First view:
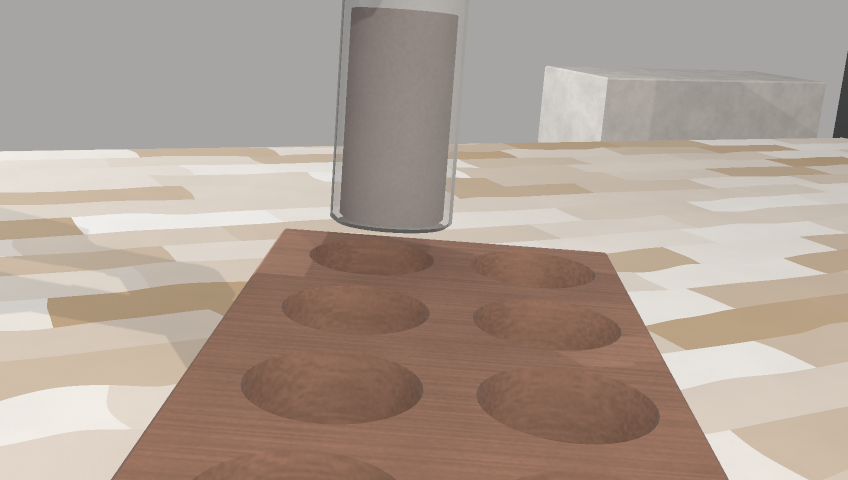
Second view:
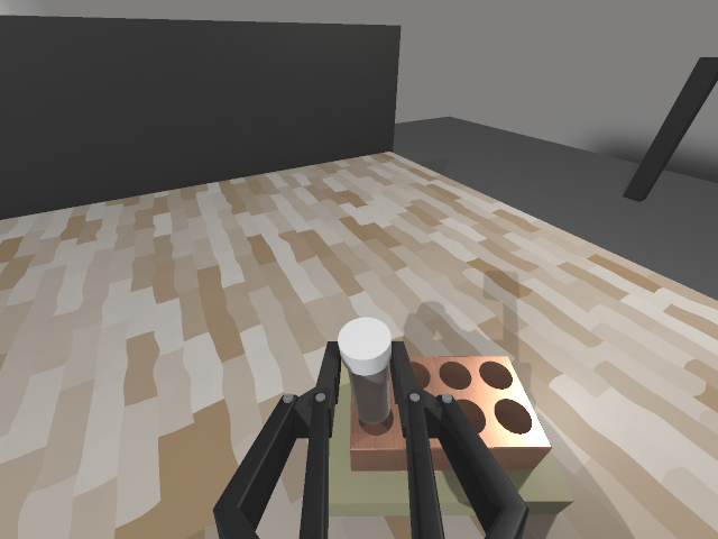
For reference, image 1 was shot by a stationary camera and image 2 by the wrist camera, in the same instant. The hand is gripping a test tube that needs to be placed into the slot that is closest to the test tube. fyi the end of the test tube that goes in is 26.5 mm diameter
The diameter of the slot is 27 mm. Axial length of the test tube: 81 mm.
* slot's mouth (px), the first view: (371, 256)
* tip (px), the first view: (390, 223)
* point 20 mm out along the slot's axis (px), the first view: (377, 166)
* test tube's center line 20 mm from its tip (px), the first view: (397, 131)
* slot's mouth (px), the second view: (375, 416)
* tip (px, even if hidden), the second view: (372, 407)
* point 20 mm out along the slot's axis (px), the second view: (376, 403)
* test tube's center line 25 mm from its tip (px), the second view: (370, 389)
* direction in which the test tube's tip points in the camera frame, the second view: [0.09, 0.80, 0.59]
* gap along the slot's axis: 0.0071 m
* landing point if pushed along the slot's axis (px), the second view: (372, 412)
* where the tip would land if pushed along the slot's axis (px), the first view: (388, 254)

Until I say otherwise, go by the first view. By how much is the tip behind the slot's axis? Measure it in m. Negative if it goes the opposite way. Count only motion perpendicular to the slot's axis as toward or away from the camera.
0.0021

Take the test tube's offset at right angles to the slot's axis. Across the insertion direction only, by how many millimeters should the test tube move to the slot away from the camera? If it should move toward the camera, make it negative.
-2.1 mm

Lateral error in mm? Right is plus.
3.7 mm

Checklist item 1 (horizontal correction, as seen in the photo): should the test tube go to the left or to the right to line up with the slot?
Left

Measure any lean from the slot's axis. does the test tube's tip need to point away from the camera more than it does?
yes

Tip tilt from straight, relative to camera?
5° toward the camera.

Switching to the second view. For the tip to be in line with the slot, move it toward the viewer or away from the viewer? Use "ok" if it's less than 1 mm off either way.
toward

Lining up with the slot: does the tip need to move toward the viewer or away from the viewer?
toward
